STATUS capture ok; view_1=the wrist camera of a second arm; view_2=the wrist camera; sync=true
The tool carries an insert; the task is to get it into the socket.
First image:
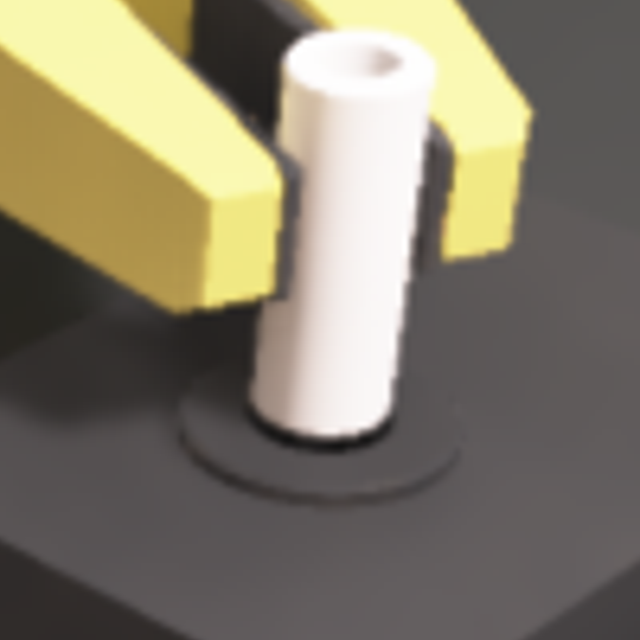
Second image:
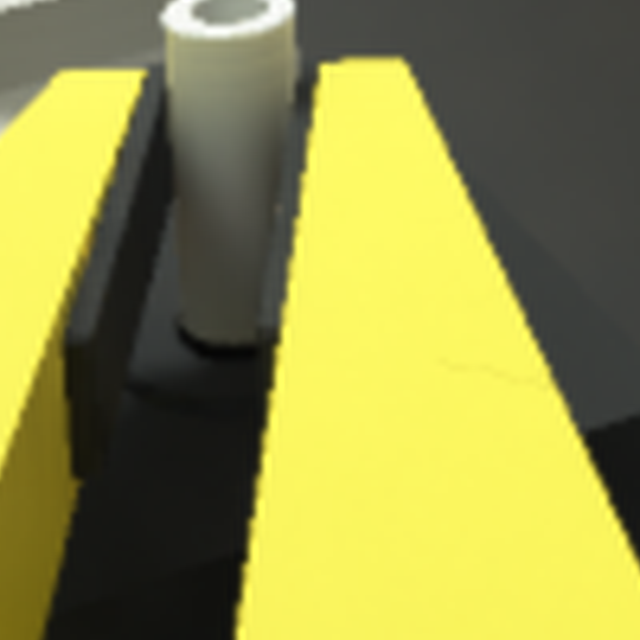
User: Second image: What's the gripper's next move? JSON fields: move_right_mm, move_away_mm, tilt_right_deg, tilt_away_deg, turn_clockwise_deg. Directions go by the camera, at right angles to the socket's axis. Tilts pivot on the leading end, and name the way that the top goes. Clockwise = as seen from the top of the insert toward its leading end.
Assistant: {"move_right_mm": -0.1, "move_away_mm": 0.1, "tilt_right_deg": 0, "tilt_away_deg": 0, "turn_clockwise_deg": 0}
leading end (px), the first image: (320, 399)
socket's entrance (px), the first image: (320, 414)
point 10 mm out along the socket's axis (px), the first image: (335, 288)
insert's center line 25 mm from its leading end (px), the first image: (359, 66)
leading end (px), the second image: (243, 308)
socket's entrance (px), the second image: (243, 321)
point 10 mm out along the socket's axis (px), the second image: (237, 206)
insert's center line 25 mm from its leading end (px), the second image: (229, 13)
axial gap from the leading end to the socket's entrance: 1.2 mm
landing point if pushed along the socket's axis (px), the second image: (244, 321)
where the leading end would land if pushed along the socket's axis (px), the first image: (318, 414)
